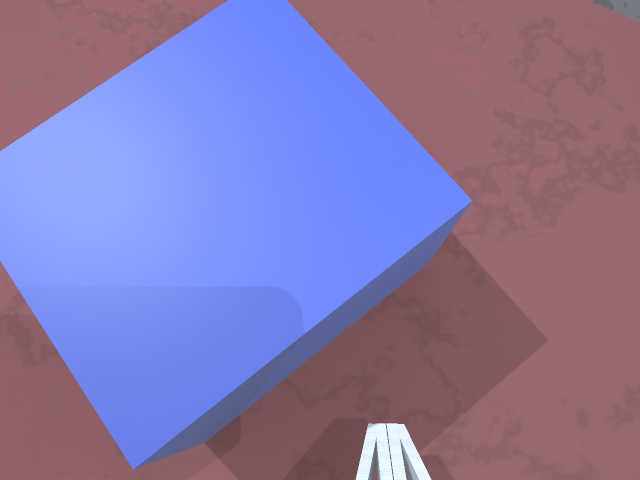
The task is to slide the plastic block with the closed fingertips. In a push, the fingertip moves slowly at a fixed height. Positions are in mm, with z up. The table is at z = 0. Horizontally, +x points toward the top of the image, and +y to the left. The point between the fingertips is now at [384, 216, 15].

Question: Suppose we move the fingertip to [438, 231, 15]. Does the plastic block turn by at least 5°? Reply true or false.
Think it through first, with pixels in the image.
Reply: The push goes from [385, 435] to [313, 186].
In the image, it goes mostly up.
The center of mass is at [231, 230]. Projected to the push's height, it's at [238, 240].
The push's line passes right of the center of mass.
Pushing up, right of the center of mass, turns it counterclockwise.
Answer: true
